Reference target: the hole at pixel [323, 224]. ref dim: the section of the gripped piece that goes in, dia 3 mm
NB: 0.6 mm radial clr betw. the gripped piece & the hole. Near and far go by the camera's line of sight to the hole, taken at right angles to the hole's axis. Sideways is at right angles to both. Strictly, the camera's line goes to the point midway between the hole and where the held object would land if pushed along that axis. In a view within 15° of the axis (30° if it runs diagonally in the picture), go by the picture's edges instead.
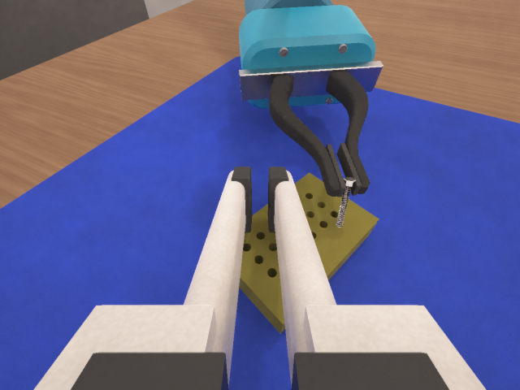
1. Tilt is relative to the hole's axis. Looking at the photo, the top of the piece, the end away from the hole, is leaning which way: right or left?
left
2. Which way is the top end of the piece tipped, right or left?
It's tipped left.
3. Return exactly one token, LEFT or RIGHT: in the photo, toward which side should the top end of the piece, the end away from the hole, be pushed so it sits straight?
RIGHT
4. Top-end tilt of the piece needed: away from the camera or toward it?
The top end needs tilting 20° toward the camera.
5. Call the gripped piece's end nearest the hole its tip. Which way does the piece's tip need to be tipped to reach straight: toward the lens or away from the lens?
Away from the lens, by 20°.
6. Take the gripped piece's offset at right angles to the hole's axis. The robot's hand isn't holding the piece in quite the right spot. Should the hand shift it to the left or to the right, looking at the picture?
It should shift it to the left.
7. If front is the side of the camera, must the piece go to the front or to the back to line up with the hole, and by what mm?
To the back, 1 mm.
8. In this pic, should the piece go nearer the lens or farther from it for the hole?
Farther
